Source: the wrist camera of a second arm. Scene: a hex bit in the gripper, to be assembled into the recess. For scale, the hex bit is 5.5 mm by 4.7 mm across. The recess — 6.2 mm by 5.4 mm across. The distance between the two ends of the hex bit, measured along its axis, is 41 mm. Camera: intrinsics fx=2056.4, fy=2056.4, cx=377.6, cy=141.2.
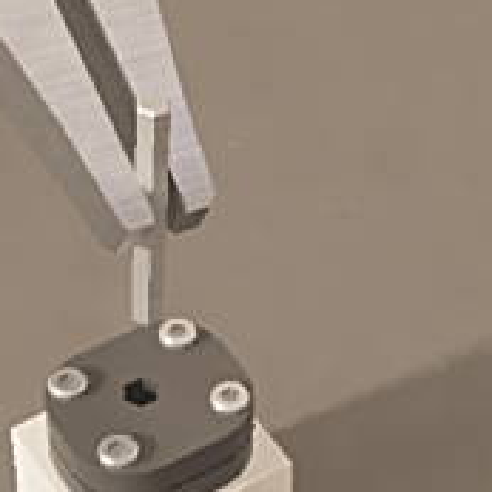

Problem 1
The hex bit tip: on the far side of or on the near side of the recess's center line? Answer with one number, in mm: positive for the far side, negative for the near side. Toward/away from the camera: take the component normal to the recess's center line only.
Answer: 0.9
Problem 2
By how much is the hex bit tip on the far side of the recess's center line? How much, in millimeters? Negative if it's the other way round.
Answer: 0.9
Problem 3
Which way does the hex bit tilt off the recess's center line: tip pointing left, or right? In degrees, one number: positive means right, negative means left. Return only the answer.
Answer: -3
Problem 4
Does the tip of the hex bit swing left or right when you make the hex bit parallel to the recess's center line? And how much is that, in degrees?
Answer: 3° right
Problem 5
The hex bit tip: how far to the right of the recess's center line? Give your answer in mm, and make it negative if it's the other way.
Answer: 1.5
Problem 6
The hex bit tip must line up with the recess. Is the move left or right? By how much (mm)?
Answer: 1.5 mm left
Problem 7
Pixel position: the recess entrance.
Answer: [141, 392]
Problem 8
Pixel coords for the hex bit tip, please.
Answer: [147, 314]
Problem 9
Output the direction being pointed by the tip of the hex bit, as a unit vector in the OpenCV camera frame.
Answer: [-0.09, 0.77, 0.63]
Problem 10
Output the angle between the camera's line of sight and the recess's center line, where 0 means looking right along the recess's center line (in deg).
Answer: 41
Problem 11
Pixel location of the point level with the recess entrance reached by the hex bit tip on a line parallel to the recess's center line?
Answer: [150, 387]
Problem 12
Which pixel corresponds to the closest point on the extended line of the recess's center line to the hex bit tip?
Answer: [137, 319]
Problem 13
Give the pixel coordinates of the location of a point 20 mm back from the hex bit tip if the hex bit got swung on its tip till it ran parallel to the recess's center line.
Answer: [143, 221]
